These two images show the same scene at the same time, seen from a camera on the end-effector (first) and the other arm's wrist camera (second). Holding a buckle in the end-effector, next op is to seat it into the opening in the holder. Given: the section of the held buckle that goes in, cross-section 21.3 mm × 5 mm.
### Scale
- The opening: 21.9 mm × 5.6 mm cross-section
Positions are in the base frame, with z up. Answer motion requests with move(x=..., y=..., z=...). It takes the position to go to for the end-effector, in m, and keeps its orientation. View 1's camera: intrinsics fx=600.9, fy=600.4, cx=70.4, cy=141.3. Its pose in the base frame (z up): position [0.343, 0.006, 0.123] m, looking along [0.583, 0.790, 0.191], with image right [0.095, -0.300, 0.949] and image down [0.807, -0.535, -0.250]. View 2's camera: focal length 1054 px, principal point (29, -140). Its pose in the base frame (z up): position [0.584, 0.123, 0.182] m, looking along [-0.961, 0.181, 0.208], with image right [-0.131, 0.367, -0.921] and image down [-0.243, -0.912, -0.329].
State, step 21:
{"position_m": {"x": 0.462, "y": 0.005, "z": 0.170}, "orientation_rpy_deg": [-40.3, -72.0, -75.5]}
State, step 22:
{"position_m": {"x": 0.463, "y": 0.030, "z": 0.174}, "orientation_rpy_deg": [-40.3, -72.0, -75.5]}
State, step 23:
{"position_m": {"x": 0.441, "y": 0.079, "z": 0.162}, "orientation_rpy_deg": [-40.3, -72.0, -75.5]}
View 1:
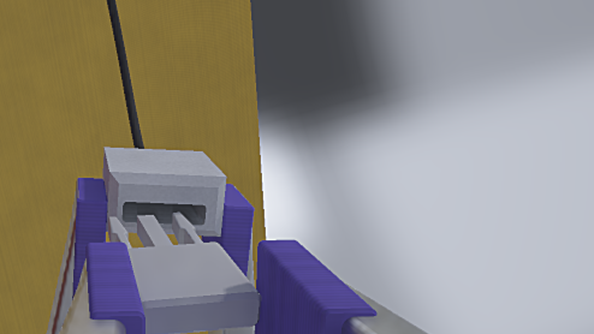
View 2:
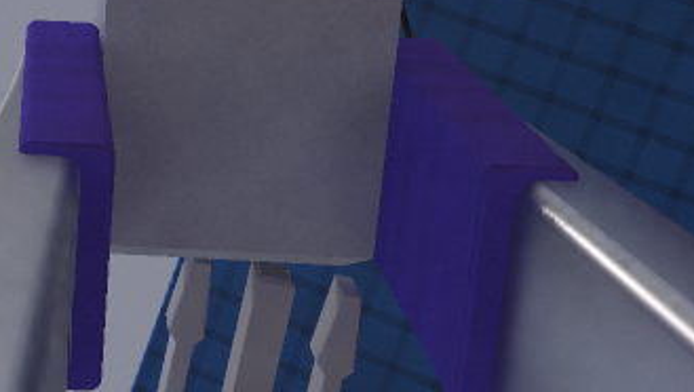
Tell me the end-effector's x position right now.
0.441
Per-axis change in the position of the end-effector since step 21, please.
{"x": -0.021, "y": 0.074, "z": -0.008}
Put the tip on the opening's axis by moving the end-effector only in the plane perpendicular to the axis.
move(x=0.440, y=0.078, z=0.167)
